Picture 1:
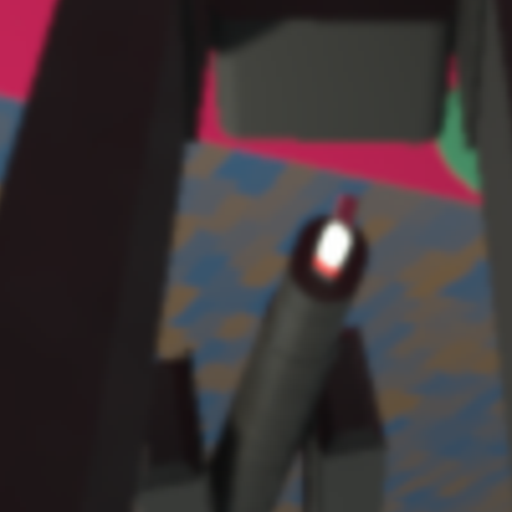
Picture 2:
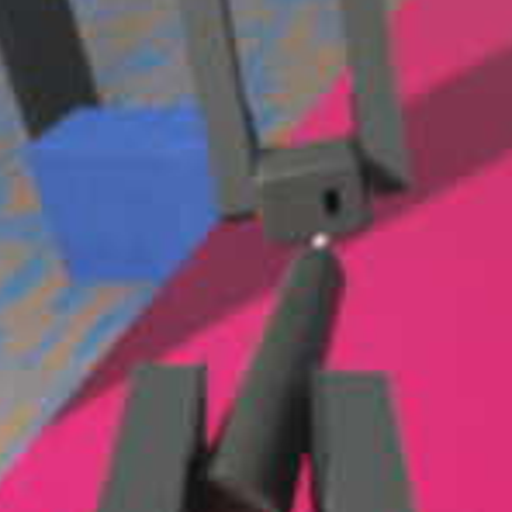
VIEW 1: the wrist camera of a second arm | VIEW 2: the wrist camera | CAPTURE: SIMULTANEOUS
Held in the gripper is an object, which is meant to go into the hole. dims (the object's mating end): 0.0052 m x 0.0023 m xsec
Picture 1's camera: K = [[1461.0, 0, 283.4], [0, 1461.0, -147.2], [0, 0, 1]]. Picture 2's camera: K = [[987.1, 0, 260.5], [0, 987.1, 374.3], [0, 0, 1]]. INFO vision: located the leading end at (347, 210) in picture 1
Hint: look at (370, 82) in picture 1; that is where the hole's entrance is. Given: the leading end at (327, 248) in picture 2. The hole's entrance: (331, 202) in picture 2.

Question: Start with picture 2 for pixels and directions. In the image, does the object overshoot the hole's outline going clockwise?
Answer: No.
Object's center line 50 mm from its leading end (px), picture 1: (261, 433)
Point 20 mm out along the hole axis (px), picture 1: (364, 211)
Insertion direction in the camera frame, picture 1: [-0.01, -0.71, -0.71]
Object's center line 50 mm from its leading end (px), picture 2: (264, 436)
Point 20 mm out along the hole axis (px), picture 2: (337, 248)
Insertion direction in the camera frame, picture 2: [0.02, -0.49, 0.87]
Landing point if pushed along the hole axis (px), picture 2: (322, 203)
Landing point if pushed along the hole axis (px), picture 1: (351, 82)
